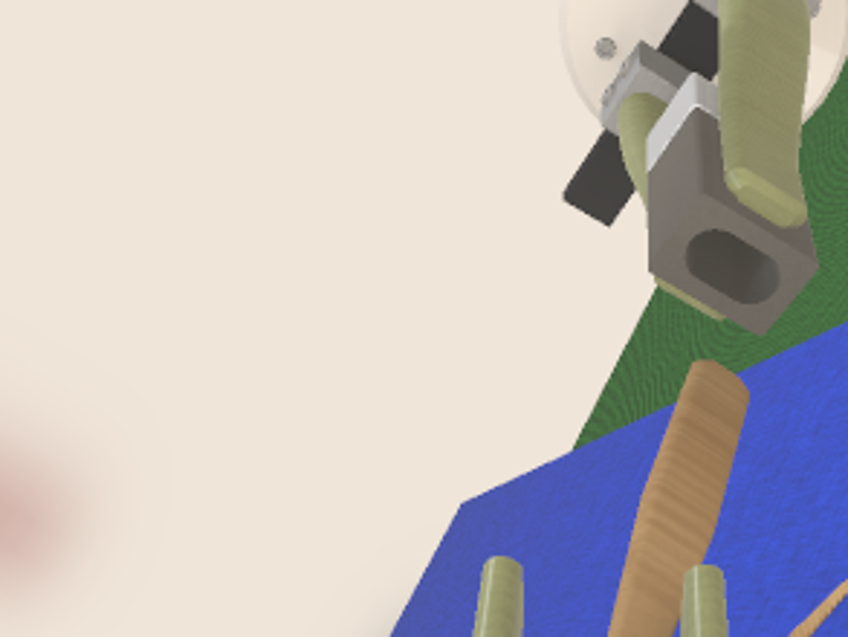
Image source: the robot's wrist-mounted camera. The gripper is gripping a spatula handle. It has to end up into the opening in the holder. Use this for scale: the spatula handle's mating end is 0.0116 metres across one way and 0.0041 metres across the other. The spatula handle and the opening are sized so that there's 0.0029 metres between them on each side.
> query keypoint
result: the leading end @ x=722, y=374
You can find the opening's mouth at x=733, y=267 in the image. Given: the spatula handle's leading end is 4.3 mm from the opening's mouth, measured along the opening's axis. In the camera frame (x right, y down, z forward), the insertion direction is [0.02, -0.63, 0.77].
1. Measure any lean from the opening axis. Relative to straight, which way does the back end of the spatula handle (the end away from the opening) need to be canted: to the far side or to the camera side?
Far side

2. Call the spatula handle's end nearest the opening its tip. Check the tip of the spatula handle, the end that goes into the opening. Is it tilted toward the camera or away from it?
Away from it

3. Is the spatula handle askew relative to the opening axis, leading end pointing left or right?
right

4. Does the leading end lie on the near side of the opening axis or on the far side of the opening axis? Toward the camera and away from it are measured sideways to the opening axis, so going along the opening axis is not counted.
far side

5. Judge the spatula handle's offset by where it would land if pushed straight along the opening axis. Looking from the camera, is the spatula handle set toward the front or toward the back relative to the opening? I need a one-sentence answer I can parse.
It is set toward the back.

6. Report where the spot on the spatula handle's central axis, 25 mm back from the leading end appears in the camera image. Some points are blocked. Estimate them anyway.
x=702, y=438

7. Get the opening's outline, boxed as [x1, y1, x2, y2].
[684, 229, 781, 304]

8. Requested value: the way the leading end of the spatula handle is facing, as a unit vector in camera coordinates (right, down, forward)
[0.21, -0.49, 0.84]

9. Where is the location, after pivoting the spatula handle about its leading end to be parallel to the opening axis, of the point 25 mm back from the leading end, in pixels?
x=730, y=460

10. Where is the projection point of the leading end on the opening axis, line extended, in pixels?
x=734, y=280

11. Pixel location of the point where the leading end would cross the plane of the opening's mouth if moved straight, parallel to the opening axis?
x=721, y=360
